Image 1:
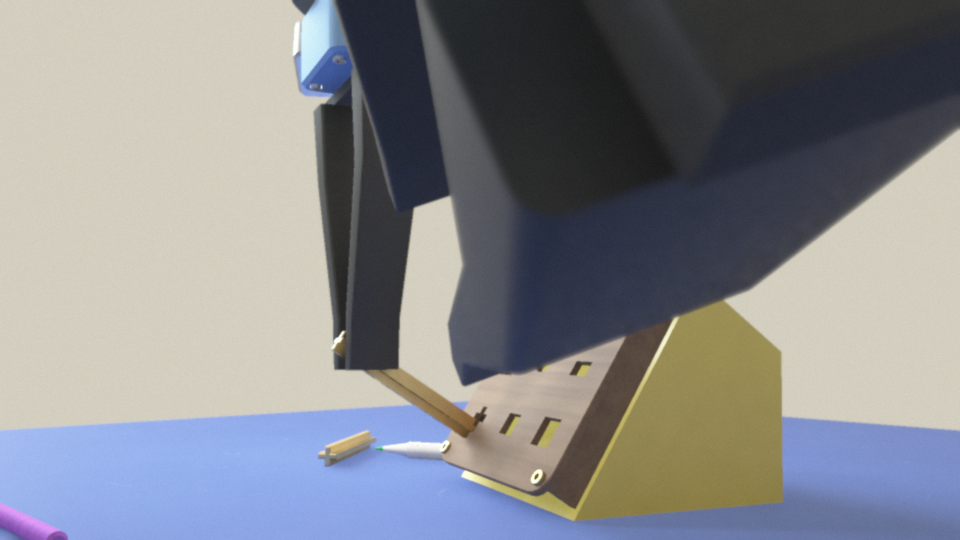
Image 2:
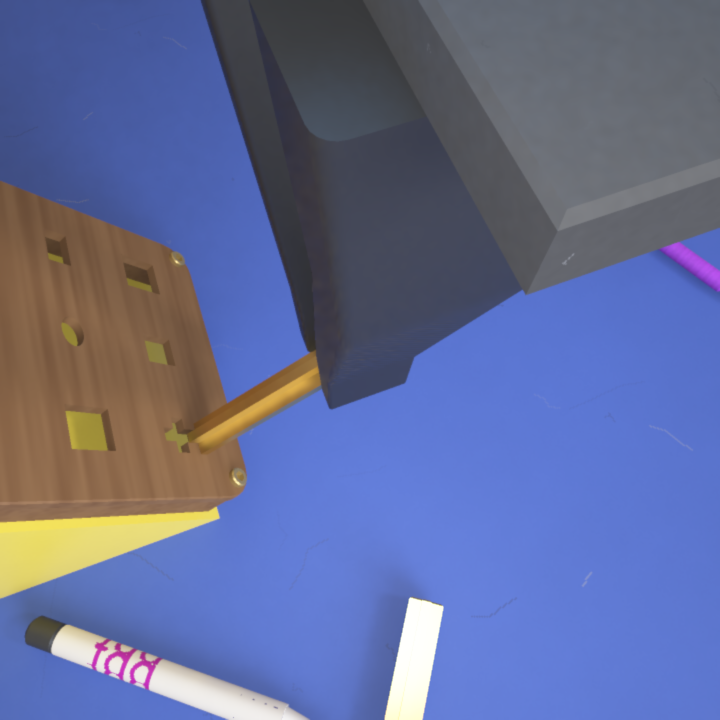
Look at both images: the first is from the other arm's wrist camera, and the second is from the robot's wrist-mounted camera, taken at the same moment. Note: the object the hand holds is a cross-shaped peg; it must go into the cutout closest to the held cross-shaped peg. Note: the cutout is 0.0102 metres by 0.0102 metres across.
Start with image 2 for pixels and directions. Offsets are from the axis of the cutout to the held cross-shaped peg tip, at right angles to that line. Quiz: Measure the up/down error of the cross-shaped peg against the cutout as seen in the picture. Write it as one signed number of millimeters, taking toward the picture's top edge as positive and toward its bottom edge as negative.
-3.9 mm
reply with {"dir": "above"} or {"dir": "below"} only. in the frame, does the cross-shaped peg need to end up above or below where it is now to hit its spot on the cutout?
{"dir": "above"}
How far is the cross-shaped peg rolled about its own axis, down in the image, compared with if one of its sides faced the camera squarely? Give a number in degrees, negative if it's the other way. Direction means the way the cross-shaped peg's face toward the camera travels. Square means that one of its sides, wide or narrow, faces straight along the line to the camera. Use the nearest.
-24.2
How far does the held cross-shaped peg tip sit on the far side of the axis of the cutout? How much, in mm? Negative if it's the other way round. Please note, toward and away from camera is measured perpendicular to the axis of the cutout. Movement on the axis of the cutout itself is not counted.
4.7
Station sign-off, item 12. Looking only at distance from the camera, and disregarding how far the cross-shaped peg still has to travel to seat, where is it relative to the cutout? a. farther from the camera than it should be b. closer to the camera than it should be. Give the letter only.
a
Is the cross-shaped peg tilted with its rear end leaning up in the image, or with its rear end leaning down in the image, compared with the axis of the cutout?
down
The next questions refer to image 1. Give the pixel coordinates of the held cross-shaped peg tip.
[470, 429]
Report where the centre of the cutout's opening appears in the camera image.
[479, 417]
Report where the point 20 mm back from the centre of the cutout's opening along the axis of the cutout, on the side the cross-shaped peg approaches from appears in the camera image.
[442, 391]
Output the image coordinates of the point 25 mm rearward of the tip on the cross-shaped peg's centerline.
[422, 396]
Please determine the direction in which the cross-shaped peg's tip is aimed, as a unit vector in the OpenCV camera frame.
[0.77, 0.58, 0.28]
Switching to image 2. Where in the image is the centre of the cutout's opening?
[180, 435]
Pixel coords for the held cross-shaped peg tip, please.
[199, 439]
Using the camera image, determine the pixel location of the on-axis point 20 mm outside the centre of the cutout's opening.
[231, 399]
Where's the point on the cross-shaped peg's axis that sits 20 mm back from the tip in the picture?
[251, 408]
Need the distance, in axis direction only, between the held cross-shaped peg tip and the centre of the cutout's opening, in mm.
0.3
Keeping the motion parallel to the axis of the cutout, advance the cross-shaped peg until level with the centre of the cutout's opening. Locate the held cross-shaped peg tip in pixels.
[198, 440]
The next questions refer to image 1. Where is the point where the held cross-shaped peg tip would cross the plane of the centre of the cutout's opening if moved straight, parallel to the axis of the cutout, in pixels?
[471, 429]
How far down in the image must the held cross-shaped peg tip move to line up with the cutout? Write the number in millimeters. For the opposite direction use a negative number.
-6.1
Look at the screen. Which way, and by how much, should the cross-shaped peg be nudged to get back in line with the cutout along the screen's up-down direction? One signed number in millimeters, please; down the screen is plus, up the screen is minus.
-6.1 mm
